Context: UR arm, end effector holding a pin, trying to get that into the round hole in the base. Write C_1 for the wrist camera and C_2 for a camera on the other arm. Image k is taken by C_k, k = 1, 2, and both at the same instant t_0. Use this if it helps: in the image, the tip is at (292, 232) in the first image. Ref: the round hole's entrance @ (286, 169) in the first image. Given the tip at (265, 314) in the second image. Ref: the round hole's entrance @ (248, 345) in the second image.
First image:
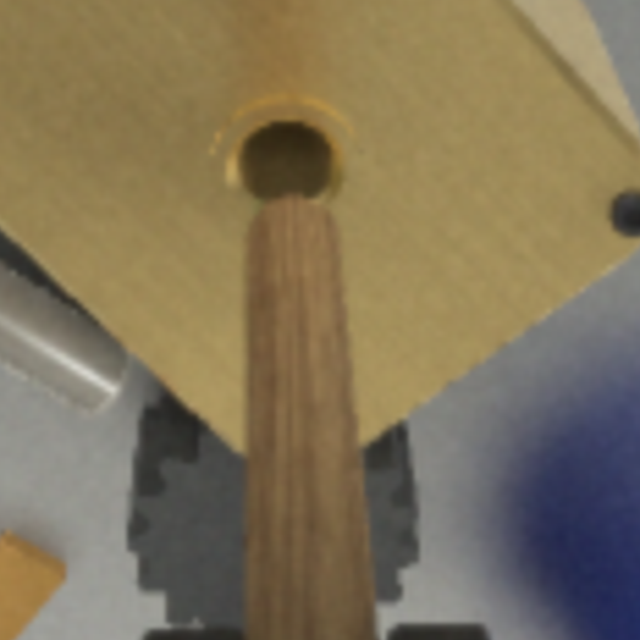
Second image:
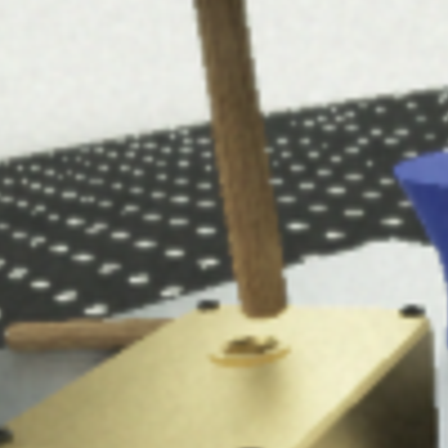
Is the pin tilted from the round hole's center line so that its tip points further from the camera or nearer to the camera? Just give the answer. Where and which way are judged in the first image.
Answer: further
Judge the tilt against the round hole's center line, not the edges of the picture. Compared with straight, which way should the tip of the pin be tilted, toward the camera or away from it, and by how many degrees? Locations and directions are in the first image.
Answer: Toward the camera, 2°
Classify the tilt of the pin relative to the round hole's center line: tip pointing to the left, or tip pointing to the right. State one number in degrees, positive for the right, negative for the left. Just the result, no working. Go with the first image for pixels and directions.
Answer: 0
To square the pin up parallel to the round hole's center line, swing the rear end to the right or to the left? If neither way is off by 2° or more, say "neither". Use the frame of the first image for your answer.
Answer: neither
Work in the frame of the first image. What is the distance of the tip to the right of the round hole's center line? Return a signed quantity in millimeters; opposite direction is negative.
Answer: 0
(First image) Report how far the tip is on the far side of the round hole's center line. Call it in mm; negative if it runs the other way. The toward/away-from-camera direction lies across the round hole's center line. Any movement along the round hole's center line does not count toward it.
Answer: 5
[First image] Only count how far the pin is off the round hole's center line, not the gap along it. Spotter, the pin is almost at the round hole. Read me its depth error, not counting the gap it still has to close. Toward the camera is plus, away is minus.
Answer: -5 mm
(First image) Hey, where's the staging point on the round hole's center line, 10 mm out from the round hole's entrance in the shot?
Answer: (288, 216)
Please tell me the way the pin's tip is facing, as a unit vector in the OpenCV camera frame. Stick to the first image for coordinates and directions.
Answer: [-0.01, -0.31, 0.95]
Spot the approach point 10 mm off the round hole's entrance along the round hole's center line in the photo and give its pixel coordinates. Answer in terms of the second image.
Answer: (243, 298)
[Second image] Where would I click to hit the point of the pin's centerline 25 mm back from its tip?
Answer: (248, 195)
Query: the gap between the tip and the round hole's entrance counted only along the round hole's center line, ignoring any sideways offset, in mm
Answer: 6 mm
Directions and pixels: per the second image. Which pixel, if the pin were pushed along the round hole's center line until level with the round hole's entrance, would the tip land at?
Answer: (268, 340)
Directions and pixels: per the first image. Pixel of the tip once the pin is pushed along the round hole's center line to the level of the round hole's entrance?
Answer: (291, 206)
